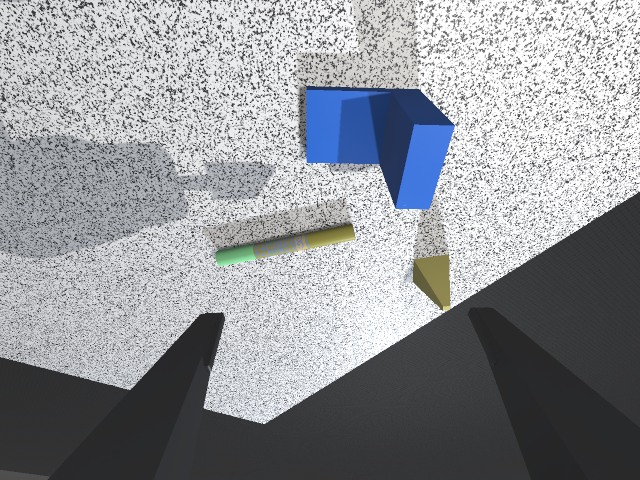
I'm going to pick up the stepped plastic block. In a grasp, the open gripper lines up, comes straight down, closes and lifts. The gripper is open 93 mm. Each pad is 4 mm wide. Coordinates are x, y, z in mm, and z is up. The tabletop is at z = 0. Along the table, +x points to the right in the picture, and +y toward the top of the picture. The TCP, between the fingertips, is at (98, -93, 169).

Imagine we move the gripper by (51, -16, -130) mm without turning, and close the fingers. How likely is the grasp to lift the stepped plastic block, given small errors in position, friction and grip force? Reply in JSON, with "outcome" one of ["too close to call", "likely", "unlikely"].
{"outcome": "likely"}
